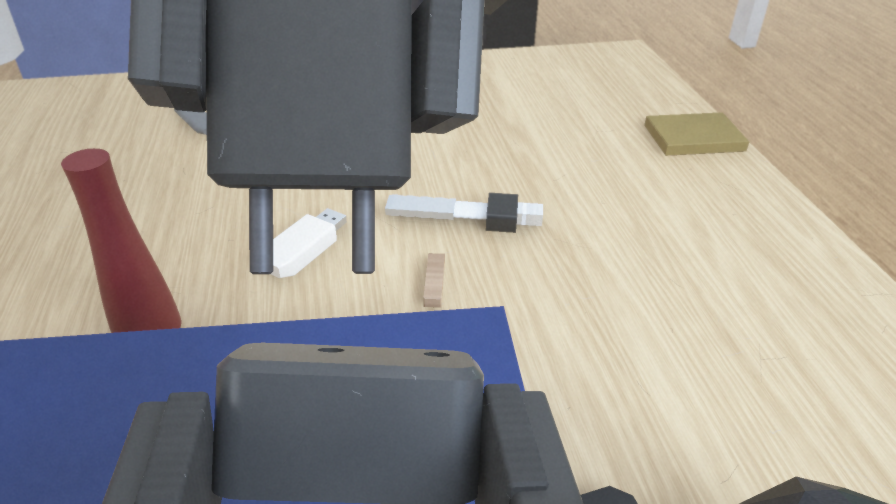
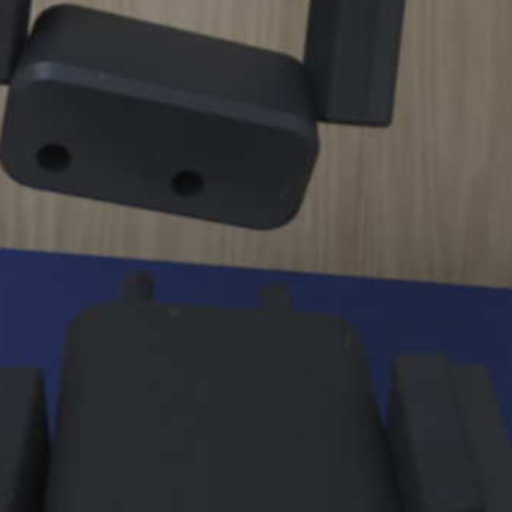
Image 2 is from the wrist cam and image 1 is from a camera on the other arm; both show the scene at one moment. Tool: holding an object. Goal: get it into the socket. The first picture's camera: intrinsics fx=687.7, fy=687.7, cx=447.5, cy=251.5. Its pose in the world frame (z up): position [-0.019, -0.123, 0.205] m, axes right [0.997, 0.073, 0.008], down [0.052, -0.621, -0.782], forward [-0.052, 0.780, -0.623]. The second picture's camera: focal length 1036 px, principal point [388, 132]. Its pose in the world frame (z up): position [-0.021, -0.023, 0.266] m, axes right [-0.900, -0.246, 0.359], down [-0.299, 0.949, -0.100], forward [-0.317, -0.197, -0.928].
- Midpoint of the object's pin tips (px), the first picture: [313, 273]
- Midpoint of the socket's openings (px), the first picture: [384, 352]
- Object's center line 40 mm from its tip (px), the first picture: [312, 59]
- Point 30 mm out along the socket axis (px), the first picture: [392, 185]
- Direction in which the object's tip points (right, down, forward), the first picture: [-0.01, 1.00, 0.05]
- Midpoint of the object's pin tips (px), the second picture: [207, 286]
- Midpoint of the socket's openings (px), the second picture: [121, 171]
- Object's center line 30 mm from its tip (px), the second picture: [217, 446]
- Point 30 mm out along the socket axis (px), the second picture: [100, 306]
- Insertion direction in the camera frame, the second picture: [-0.14, -0.50, 0.86]
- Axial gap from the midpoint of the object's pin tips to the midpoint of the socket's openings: 13.1 mm
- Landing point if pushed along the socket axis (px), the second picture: [208, 232]
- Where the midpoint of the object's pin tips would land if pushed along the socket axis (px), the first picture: [309, 342]
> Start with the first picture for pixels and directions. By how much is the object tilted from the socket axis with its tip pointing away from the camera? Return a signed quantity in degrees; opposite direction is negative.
1
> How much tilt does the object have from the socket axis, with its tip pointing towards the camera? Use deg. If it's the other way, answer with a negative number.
-1
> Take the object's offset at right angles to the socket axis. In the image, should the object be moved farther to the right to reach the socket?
Yes
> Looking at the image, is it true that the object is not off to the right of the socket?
Yes
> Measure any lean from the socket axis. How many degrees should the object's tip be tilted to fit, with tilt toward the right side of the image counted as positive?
-3°
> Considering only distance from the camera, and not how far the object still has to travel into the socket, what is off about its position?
It is too far from the camera
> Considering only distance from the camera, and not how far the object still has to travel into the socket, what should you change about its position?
Move it closer to the camera
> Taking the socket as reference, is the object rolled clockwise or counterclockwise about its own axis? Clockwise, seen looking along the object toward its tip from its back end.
Counterclockwise
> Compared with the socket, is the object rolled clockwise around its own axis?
No
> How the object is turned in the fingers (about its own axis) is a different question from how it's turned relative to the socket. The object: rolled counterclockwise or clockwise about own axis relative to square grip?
Clockwise
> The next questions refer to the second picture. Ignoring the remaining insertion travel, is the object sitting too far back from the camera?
Yes.
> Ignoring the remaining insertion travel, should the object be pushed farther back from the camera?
No.
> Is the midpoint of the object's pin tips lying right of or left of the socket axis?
Right
